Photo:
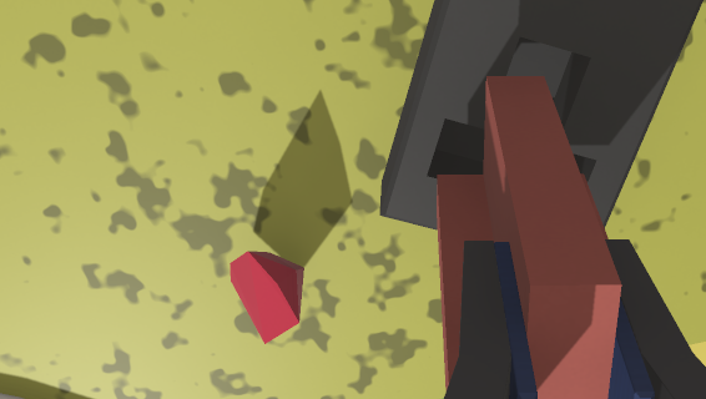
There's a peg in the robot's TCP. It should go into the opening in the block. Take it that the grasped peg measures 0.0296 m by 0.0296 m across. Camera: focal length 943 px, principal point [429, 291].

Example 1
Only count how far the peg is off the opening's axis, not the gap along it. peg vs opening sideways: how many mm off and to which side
4.3 mm, left
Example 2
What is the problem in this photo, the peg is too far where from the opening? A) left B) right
A
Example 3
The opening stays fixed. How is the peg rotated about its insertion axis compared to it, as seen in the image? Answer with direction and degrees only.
counterclockwise 16 degrees
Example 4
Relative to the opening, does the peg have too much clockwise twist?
No.
